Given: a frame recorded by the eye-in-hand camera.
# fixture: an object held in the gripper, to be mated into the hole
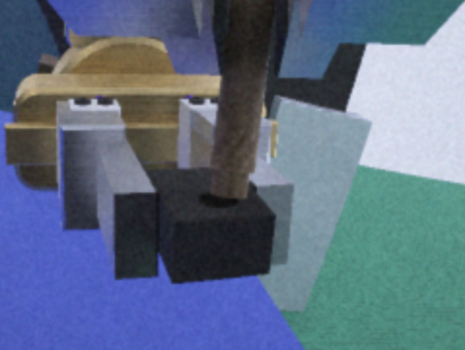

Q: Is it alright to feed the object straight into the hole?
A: Not yet. Swing the object's rear end 3.0° left and 18.2° closer to the camera, pivoting on its tip. Shift the object 2 mm left and 1 mm farther from the camera. Then push it straight in.

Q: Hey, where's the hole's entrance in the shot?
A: (218, 199)

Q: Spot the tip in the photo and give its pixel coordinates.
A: (228, 196)

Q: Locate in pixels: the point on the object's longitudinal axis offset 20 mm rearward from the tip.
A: (239, 109)

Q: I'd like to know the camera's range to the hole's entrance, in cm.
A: 13.4 cm

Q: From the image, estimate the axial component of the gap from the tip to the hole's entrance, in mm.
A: 1

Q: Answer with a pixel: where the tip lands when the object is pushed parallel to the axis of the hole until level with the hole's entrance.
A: (228, 201)

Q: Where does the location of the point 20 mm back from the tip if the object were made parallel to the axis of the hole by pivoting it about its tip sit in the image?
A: (235, 111)
